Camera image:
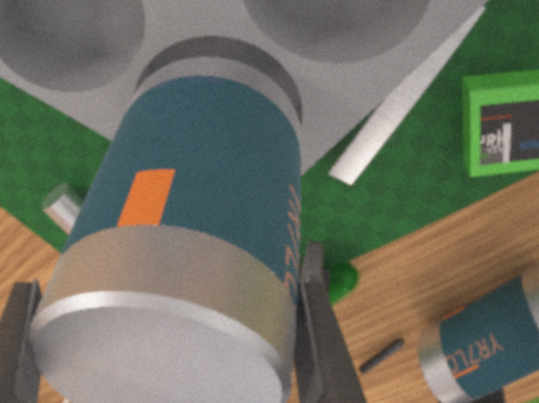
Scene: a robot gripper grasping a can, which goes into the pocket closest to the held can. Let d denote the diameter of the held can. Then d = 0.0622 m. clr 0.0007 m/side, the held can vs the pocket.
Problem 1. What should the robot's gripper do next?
Shift the can 0.7 mm toward the camera. Then guide it straight in.
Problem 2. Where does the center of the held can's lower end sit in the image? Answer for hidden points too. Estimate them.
(213, 132)
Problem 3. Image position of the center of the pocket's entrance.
(216, 113)
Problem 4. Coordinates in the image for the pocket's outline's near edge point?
(233, 38)
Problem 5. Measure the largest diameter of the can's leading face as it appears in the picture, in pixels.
162
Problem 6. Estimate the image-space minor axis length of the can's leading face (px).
133
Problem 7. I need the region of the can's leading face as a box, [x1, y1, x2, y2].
[134, 59, 295, 194]
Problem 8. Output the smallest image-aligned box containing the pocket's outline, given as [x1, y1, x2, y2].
[134, 35, 302, 179]
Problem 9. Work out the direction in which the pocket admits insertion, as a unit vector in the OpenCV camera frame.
[0.18, -0.72, 0.67]
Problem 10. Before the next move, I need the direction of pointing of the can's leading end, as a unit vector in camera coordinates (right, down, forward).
[0.19, -0.71, 0.67]
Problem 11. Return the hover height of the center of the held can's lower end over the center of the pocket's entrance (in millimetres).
11.8
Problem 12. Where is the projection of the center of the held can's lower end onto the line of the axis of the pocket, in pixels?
(213, 130)
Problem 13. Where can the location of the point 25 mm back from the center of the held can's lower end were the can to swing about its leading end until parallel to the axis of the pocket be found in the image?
(203, 175)
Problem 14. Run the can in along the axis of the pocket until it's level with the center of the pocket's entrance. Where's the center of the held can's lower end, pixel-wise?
(217, 115)
